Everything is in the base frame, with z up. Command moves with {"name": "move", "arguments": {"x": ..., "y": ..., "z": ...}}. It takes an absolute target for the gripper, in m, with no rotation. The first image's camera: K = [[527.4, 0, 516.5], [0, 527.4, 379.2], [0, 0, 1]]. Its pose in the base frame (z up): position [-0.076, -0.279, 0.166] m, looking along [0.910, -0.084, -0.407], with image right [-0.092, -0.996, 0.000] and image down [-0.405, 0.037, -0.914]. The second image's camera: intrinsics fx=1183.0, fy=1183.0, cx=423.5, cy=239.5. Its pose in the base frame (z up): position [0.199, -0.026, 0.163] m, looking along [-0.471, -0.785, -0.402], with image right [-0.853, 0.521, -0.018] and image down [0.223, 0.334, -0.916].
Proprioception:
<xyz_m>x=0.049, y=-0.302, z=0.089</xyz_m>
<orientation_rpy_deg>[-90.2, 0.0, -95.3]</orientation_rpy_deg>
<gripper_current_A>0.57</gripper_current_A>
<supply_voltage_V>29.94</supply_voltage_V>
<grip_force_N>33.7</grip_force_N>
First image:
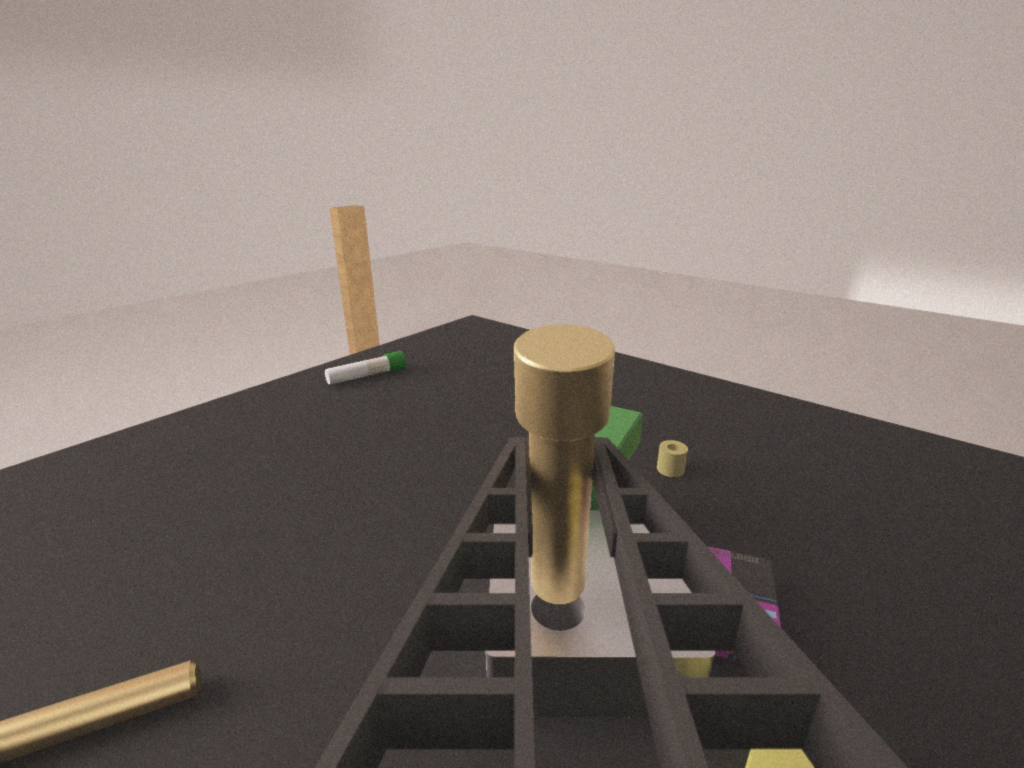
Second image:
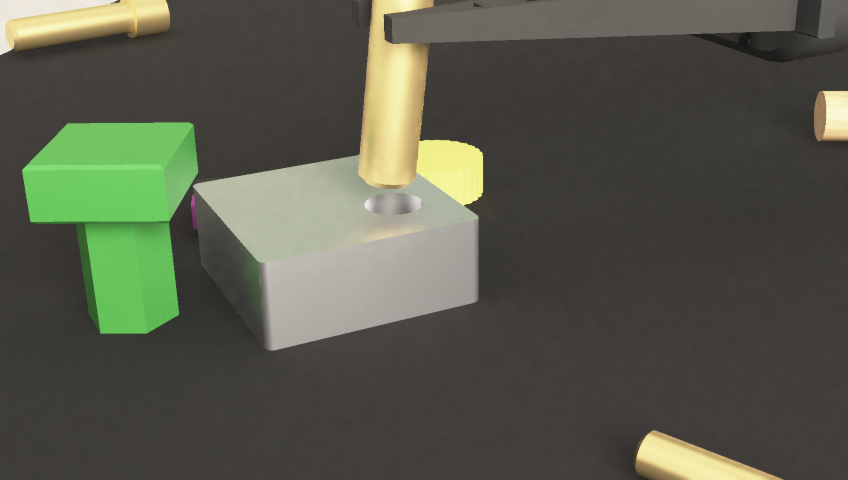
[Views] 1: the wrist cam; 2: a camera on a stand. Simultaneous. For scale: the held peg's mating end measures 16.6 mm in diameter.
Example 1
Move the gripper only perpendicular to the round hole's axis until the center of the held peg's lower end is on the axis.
{"name": "move", "arguments": {"x": 0.047, "y": -0.302, "z": 0.089}}

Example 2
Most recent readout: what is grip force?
33.7 N

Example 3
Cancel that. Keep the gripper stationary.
{"name": "move", "arguments": {"x": 0.049, "y": -0.302, "z": 0.089}}
